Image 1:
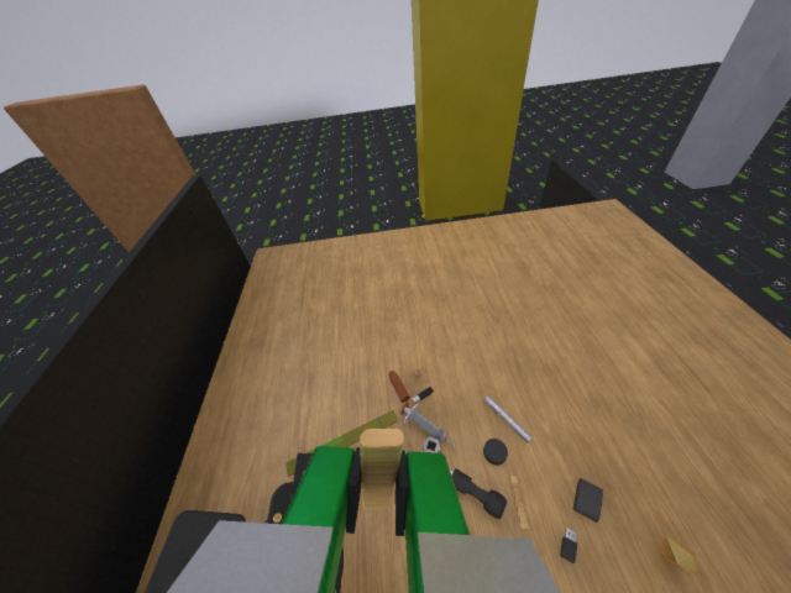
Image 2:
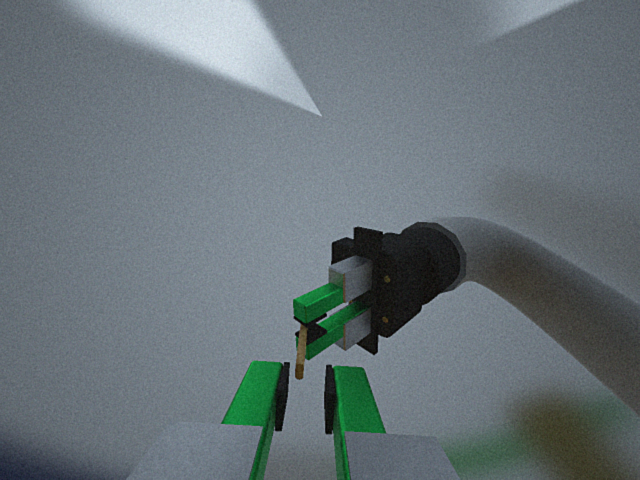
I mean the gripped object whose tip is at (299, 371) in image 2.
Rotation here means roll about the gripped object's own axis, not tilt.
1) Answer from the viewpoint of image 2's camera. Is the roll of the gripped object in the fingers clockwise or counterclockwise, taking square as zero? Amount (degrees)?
5° clockwise

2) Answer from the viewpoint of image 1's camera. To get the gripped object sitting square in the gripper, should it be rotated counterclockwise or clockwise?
Clockwise
